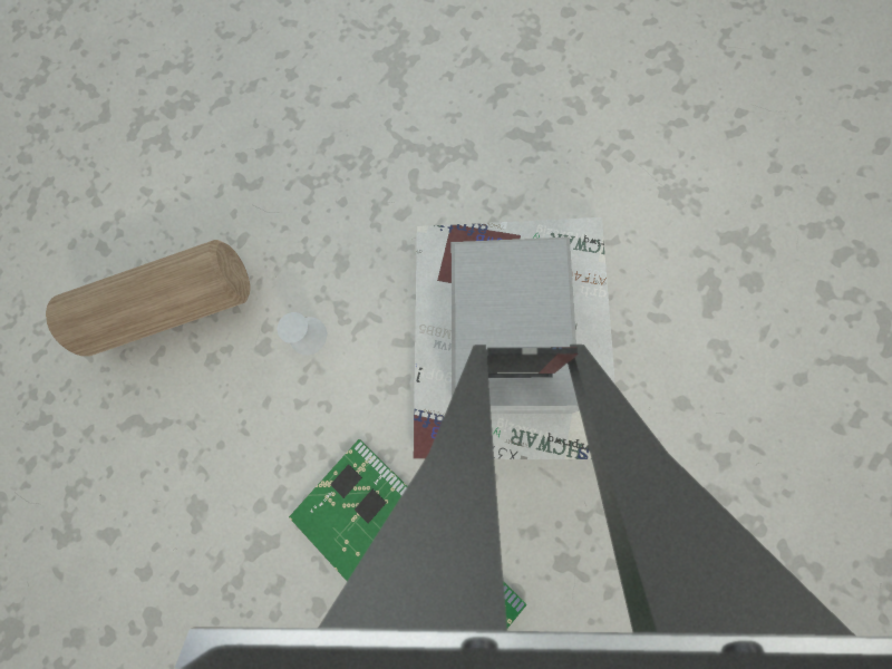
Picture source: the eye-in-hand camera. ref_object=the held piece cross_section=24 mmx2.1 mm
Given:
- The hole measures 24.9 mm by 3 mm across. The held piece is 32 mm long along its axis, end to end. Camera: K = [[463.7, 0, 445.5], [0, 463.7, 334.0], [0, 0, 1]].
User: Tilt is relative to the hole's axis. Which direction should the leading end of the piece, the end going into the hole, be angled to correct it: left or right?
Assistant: right
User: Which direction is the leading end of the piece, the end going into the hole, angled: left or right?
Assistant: left
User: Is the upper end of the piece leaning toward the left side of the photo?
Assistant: No
